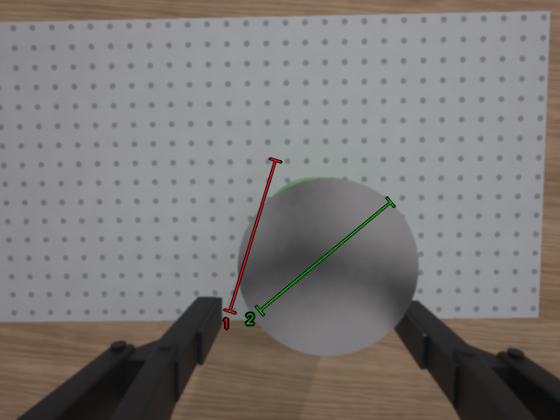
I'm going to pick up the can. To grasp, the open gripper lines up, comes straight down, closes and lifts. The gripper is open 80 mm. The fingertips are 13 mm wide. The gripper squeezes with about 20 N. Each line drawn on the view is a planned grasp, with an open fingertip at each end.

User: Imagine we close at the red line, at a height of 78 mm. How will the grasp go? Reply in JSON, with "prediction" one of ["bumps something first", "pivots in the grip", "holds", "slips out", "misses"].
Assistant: {"prediction": "slips out"}
